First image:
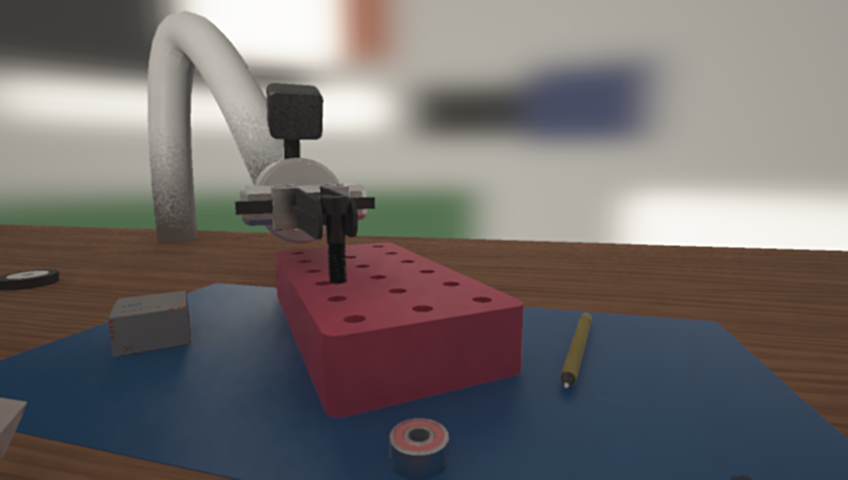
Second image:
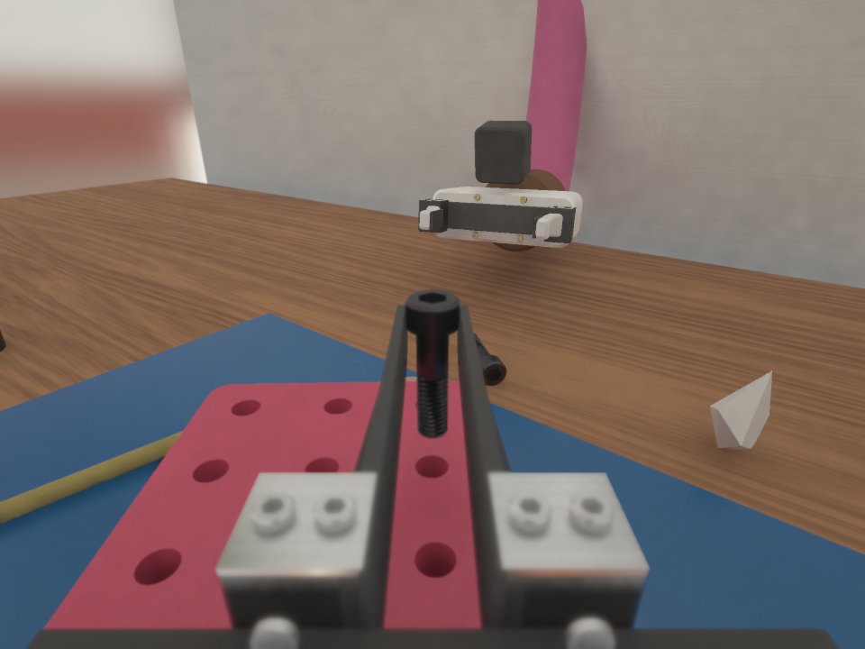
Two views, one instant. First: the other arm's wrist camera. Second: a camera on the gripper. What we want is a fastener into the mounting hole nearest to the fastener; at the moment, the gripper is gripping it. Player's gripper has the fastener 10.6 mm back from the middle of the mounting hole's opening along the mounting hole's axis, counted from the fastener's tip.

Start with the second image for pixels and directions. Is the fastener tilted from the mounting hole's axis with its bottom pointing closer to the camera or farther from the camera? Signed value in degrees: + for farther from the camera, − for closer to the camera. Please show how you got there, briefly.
If it were straight, the fastener would be seen about 53° from end-on
It's seen about 53° from end-on
Its back end leans 53 - 53 = 0°
=> 0

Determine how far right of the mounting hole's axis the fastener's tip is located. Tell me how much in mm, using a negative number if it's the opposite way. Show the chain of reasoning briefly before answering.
Bottom at (432, 429), mounting hole at (431, 466)
Gap along the axis ≈ 10.6 mm
Pushed straight in, it lands at (432, 456)
Its miss has a component of 0.7 px right
Scale that way ≈ 3.07 px/mm
Offset = 0.7 / 3.07 = 0.2 mm
=> 0.2

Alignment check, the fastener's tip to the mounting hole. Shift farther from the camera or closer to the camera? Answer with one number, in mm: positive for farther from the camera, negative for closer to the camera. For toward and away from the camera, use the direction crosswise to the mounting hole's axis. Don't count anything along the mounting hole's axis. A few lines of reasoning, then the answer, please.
The second image: bottom at (432, 429), mounting hole at (431, 466)
The first image: bottom at (337, 282), mounting hole at (337, 298)
Let g be the gap along the axis, d the offset away from the second image's camera, and s the offset to the right in the second image
s ≈ 0.2 mm
In the second image it looks 11.3 mm out along the axis: 0.76 g + 0.65 d = 11.3
In the first image it looks 8.7 mm out along the axis: 0.96 g - 0.29 d - 0.06 s = 8.7
Solving: g = 10.6 mm, d = 5.0 mm
=> -5.0
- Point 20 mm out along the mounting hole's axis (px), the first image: (335, 262)
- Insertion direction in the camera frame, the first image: [0.01, 0.99, 0.17]
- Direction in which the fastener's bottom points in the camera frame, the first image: [0.01, 0.99, 0.17]
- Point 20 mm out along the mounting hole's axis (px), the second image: (431, 414)
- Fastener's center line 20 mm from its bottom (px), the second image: (432, 375)
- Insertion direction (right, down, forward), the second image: [0.00, 0.91, 0.42]
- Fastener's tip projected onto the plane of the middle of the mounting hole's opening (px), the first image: (338, 301)
